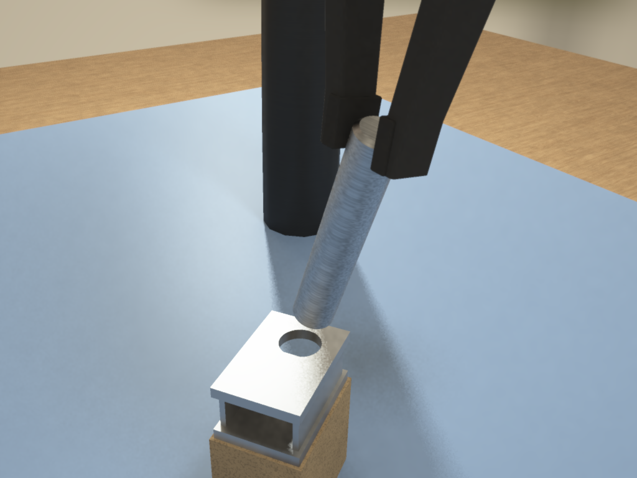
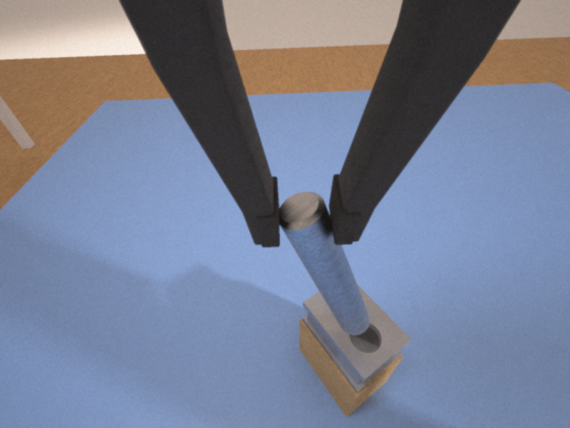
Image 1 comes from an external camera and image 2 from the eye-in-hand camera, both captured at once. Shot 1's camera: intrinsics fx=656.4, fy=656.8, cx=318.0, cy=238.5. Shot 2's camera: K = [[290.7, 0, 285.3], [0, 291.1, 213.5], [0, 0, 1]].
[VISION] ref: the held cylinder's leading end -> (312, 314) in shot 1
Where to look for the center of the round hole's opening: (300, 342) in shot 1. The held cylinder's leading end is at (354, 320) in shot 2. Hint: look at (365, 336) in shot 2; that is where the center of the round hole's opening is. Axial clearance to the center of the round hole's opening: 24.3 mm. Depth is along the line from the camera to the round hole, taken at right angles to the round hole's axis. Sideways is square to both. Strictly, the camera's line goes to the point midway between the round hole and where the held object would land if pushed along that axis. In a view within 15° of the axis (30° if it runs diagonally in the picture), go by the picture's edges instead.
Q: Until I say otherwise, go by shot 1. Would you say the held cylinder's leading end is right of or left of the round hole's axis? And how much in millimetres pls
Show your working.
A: Lower end at (312, 314), round hole at (300, 342)
Gap along the axis ≈ 24.3 mm
Pushed straight in, it lands at (311, 354)
Its miss has a component of 11.6 px right
Scale that way ≈ 2.02 px/mm
Offset = 11.6 / 2.02 = 5.7 mm
Answer: Right, 5.7 mm
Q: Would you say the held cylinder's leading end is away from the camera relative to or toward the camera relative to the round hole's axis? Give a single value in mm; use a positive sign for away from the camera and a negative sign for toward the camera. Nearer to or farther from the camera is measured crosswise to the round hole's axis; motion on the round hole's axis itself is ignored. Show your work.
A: Shot 1: lower end at (312, 314), round hole at (300, 342)
Shot 2: lower end at (354, 320), round hole at (365, 336)
Let g be the gap along the axis, d the offset away from shot 1's camera, and s the offset to the right in shot 1
s ≈ 5.7 mm
In shot 1 it looks 13.3 mm out along the axis: 0.78 g + 0.63 d - 0.01 s = 13.3
In shot 2 it looks -9.4 mm across the axis (right is positive): 1.0 d - 0.05 s = -9.4
Solving: g = 24.5 mm, d = -9.1 mm
Answer: -9.1
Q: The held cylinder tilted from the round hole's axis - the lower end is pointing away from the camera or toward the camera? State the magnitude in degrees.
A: Away, 16°
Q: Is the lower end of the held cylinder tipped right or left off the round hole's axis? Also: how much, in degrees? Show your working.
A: Lower end at (312, 314)
50 mm back along its center line: (339, 242)
If it were straight, that would be at (314, 220)
The difference has a component of 24.0 px right
At about 2.35 px/mm, that's 24.0 / 2.35 = 10.2 mm
Its upper end leans asin(10.2 / 50) = 12° that way, so its lower end points left
Answer: Left, 12°
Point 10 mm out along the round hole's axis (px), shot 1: (300, 326)
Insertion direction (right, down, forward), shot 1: [-0.02, 0.87, 0.50]
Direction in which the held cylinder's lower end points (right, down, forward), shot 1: [-0.23, 0.68, 0.69]
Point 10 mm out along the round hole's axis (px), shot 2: (367, 330)
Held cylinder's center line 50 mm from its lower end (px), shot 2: (335, 281)
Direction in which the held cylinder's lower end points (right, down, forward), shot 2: [0.36, 0.65, 0.67]
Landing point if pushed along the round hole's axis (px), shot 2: (349, 336)
